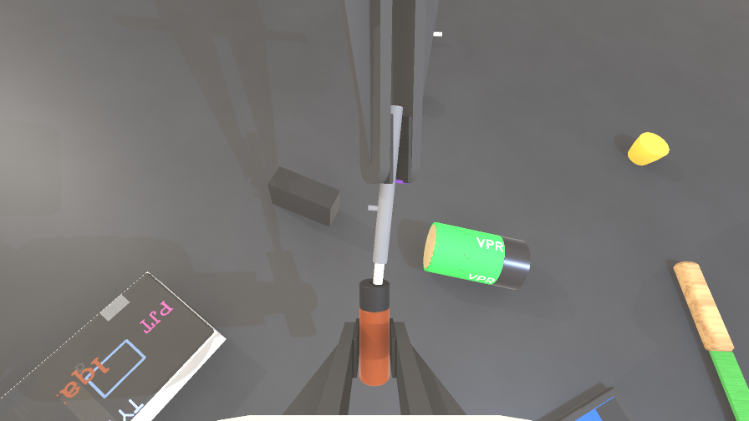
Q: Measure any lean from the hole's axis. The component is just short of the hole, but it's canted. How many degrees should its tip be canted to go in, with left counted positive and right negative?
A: -5°
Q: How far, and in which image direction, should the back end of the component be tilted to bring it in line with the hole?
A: 5° to the left
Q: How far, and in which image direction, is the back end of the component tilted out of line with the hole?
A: 5° to the right
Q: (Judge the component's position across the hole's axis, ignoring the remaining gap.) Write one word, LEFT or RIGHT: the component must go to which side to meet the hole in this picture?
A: LEFT
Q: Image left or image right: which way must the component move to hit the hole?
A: Image left
